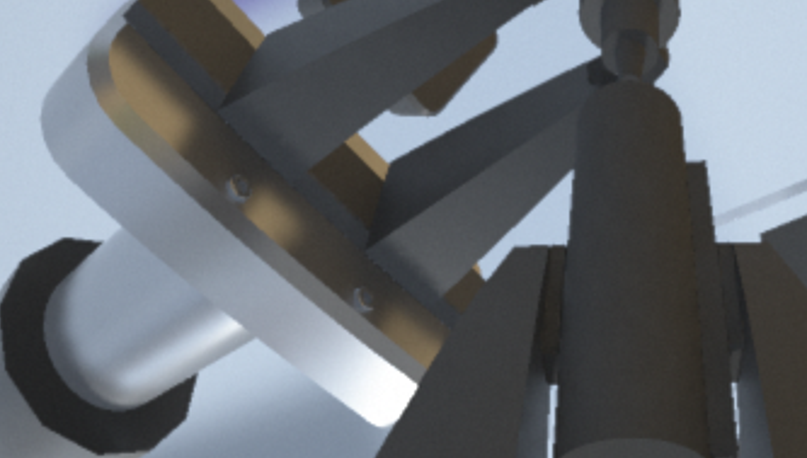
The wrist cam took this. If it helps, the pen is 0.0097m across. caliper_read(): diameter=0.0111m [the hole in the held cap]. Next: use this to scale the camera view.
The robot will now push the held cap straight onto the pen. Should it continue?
Yes. It's lined up and straight, so guide it straight on.
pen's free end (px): (629, 83)
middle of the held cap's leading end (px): (629, 123)
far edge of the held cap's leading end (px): (629, 164)

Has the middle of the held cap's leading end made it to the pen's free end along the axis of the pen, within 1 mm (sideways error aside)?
no
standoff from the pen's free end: 9.4 mm
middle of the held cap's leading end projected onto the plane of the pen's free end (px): (629, 84)
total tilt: 0°
